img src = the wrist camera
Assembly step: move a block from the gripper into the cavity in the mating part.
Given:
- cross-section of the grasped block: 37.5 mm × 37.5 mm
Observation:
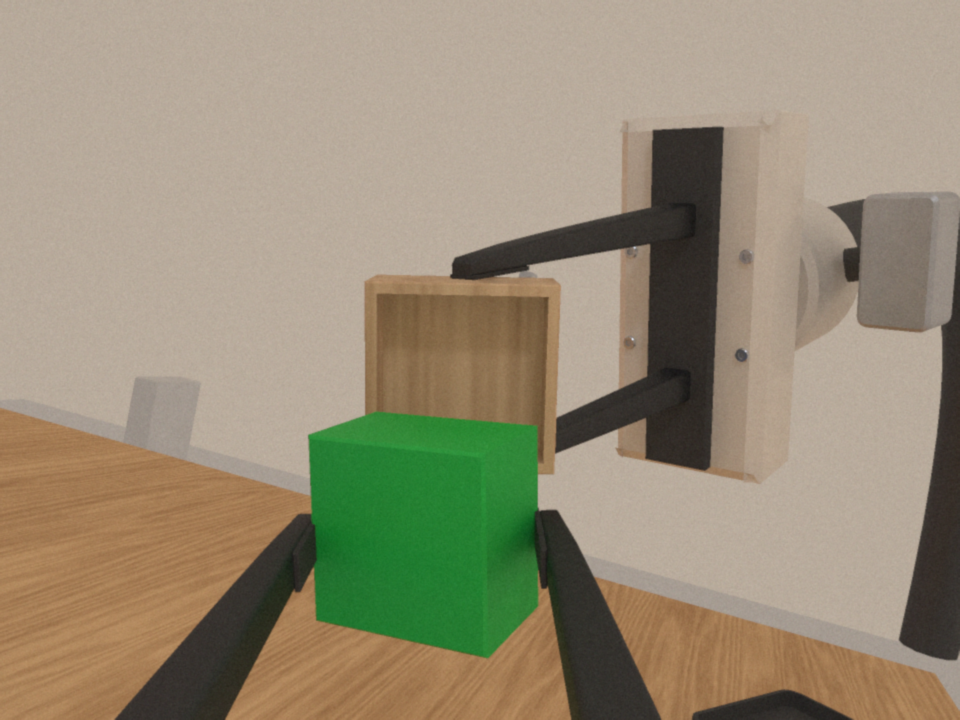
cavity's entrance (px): [461, 379]
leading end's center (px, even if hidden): [456, 505]
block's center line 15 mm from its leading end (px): [420, 526]
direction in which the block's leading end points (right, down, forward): [0.43, -0.13, 0.89]
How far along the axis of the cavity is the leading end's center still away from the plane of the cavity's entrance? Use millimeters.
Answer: Hard to tell when looking along the axis: probably 9 to 30 mm. A side view would help.
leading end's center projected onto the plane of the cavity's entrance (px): [458, 479]
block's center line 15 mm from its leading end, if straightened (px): [453, 530]
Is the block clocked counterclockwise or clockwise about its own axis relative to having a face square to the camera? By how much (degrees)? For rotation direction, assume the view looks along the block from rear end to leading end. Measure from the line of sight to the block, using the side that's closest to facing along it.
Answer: 34 degrees clockwise
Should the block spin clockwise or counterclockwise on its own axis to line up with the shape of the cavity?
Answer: clockwise
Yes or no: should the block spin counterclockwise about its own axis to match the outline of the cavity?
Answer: no
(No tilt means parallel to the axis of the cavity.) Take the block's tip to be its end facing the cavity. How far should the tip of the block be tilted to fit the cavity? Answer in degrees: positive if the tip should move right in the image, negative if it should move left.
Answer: -25°
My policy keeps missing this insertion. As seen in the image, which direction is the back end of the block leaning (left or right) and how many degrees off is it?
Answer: Left, 25 degrees
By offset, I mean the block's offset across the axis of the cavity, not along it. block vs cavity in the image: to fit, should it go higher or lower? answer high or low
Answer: high
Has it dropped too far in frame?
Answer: Yes
